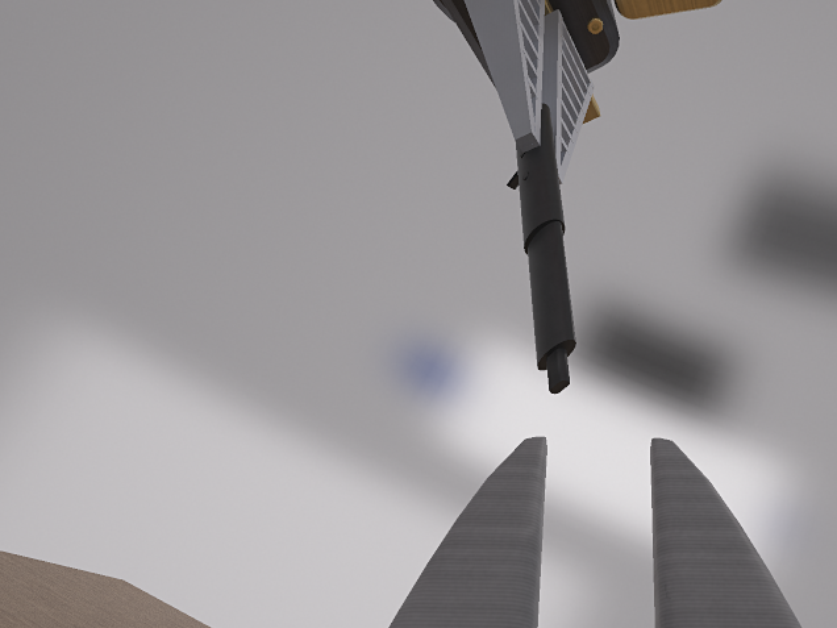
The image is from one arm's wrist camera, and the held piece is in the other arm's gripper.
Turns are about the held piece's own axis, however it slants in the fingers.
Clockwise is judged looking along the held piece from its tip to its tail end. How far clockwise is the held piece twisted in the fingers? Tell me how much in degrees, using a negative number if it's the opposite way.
-29
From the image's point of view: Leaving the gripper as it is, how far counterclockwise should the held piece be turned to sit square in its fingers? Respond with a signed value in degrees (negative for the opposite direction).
-29
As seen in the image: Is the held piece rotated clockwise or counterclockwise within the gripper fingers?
Counterclockwise
